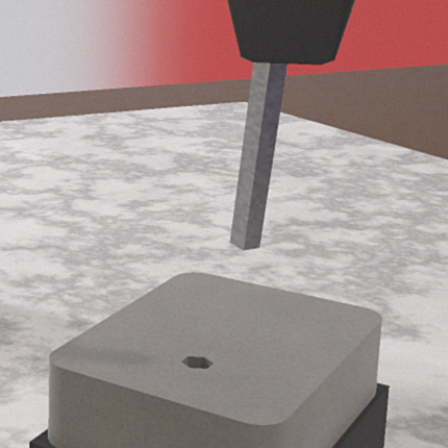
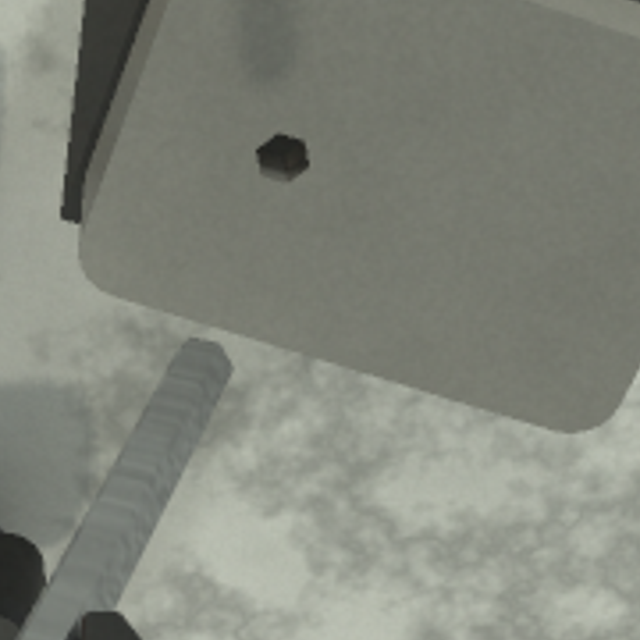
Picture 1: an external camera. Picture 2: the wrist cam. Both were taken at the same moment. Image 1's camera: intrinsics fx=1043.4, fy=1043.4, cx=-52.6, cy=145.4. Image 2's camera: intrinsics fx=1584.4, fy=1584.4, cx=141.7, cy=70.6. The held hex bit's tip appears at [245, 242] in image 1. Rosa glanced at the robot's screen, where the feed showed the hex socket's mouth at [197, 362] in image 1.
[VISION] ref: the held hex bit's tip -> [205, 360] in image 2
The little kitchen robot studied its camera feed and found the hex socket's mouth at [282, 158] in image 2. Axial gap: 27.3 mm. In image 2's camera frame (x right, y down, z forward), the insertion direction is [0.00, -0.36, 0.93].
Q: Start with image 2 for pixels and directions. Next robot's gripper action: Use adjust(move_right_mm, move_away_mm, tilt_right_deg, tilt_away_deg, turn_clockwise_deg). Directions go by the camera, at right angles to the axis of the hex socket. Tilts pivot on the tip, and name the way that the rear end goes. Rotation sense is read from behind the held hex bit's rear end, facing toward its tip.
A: adjust(10.1, -6.6, 20, -2, 18)
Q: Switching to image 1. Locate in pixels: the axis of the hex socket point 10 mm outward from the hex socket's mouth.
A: [199, 312]
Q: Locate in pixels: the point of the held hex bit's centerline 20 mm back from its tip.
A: [259, 144]
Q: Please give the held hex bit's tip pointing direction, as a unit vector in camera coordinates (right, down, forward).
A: [0.04, 0.84, 0.54]
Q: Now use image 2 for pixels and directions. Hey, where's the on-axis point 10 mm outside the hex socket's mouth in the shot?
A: [291, 199]
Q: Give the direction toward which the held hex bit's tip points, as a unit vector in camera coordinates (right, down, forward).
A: [0.33, -0.41, 0.85]
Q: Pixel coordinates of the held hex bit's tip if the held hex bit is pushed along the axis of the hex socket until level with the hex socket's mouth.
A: [196, 225]
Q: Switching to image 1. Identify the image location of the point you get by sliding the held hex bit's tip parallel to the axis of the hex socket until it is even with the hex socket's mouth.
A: [237, 388]
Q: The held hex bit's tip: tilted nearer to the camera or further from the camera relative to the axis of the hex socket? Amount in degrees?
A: further, 20°
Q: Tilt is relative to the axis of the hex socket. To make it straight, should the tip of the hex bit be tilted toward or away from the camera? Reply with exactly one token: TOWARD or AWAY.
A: TOWARD
